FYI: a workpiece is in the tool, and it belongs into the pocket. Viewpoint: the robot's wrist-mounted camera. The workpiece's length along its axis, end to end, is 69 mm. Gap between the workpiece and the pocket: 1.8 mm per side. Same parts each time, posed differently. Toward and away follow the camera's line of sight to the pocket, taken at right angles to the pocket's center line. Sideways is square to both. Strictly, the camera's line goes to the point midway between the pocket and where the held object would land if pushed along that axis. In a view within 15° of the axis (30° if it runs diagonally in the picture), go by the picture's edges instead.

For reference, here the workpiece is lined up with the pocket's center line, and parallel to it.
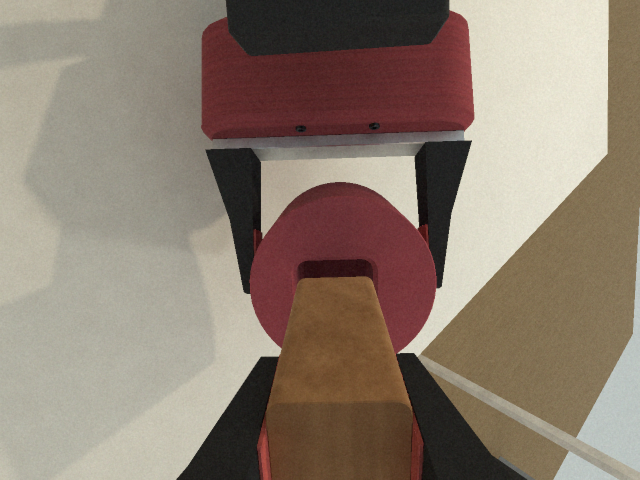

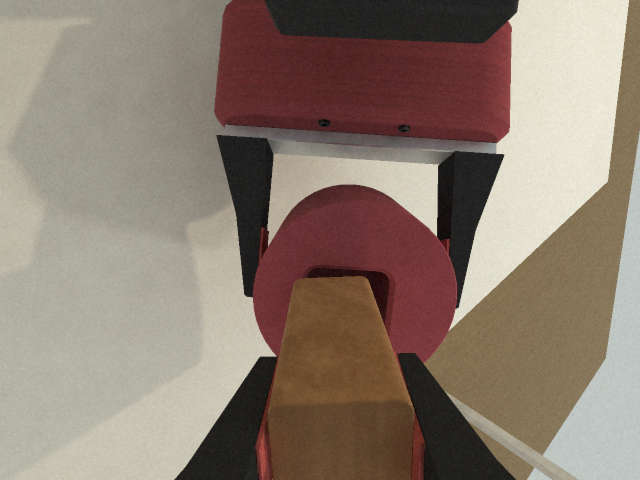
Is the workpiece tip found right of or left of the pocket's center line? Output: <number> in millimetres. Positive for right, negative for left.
-5.6
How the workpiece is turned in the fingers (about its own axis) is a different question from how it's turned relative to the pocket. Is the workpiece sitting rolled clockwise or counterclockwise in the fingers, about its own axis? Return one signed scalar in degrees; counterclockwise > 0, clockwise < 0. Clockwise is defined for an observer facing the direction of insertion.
0

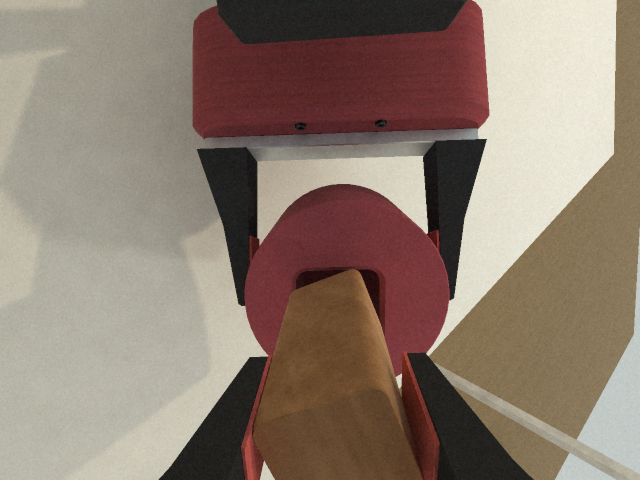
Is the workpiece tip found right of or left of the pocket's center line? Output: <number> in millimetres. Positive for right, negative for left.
-1.1
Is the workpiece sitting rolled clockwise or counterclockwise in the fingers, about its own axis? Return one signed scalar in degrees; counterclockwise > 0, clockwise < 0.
+20

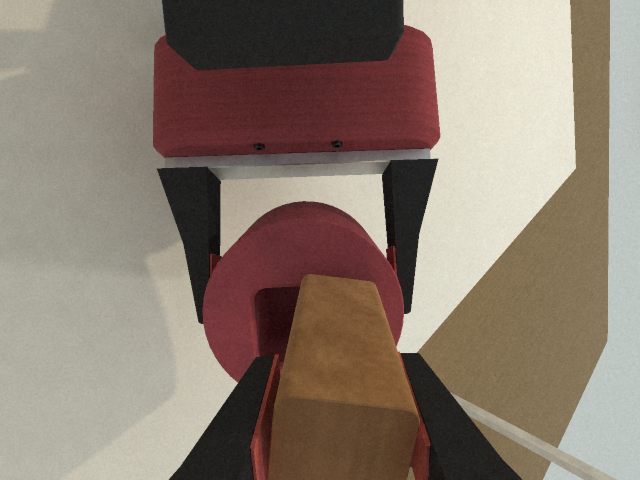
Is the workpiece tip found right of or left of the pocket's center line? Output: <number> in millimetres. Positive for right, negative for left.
+15.9
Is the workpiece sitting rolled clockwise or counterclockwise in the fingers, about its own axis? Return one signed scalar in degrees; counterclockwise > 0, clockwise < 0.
-9

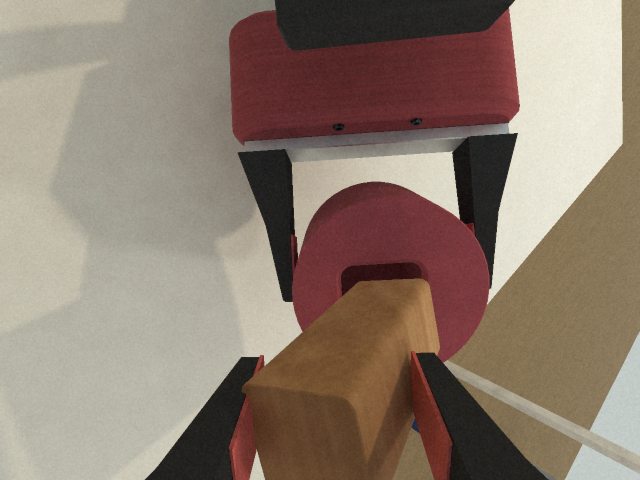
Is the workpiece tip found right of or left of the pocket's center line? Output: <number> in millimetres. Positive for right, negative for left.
+3.4
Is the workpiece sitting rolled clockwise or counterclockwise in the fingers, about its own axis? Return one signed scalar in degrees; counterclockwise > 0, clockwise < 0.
+11

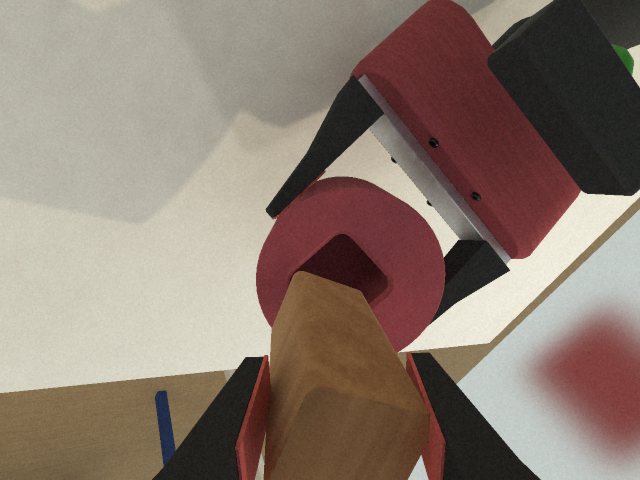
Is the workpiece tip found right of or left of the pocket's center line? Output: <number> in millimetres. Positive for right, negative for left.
-10.6
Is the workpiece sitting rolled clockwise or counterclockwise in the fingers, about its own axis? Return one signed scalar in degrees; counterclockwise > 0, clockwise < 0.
-24

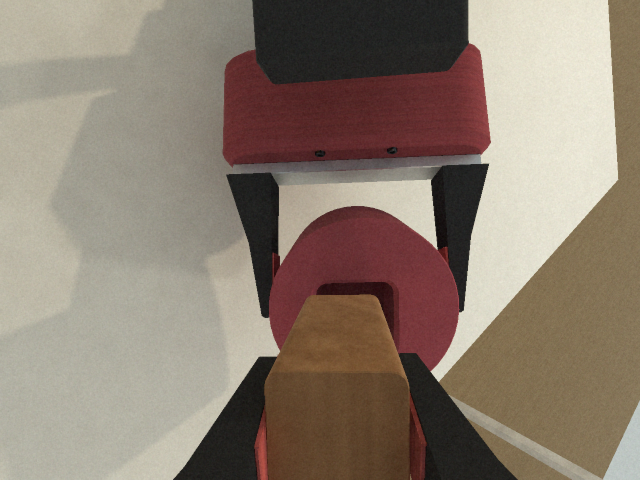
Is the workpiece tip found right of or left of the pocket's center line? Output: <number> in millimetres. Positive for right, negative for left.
-5.8
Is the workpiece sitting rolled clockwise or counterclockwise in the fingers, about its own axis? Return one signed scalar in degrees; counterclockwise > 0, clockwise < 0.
-1

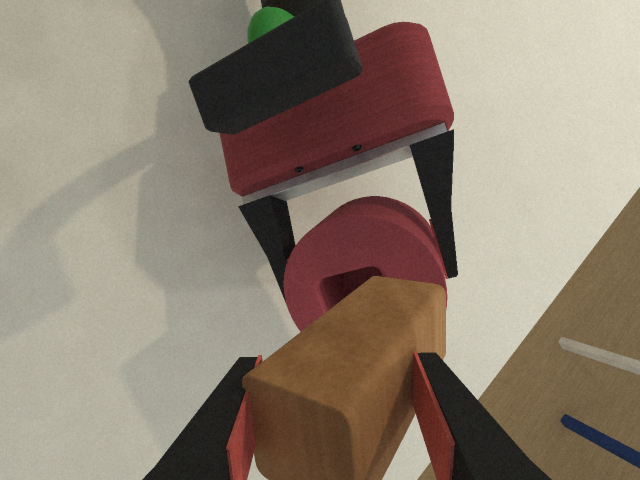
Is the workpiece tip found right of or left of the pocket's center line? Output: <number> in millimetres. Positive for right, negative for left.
+21.9
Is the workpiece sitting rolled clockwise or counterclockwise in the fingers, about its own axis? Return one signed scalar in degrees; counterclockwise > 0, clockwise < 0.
+4
